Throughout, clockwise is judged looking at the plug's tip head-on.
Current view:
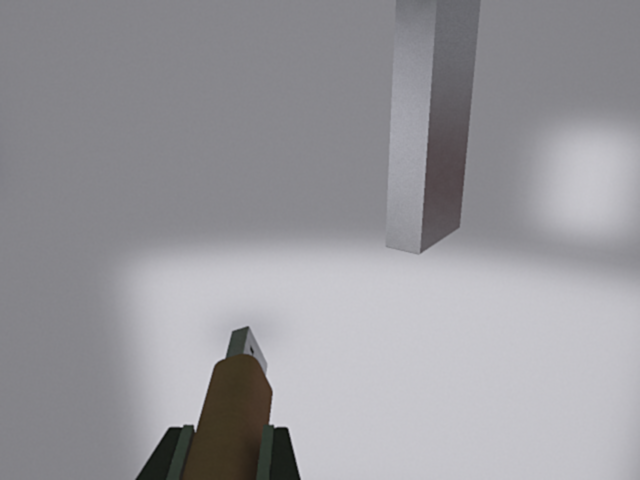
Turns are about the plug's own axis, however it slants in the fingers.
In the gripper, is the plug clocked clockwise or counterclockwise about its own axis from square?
Clockwise
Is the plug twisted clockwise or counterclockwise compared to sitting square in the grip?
Clockwise
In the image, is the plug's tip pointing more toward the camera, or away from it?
Away
